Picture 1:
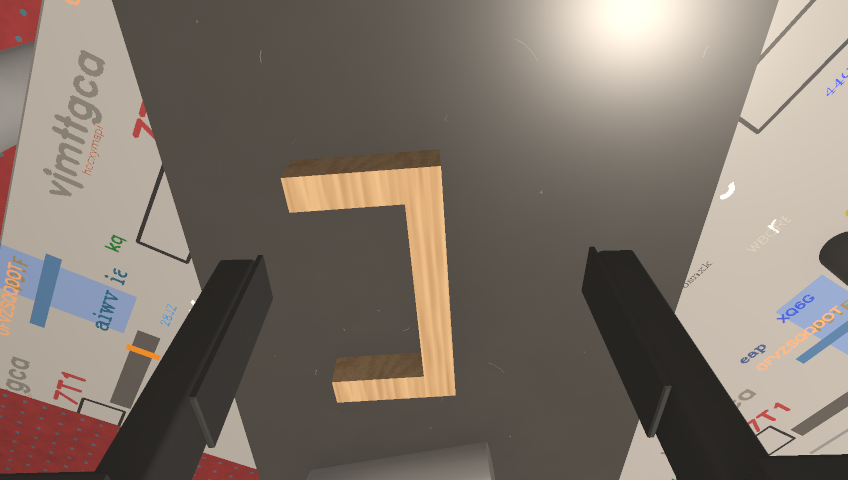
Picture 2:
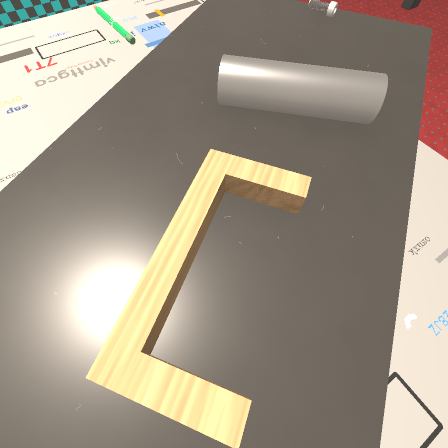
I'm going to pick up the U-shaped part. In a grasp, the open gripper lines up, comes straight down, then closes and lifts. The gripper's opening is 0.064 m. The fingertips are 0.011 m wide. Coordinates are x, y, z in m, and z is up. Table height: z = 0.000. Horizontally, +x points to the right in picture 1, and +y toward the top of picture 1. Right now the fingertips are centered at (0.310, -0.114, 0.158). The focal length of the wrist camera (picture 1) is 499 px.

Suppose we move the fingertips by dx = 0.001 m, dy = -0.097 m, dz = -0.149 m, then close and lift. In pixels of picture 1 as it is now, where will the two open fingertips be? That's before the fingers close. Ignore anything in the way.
(365, 260) and (480, 257)

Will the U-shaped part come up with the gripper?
Yes
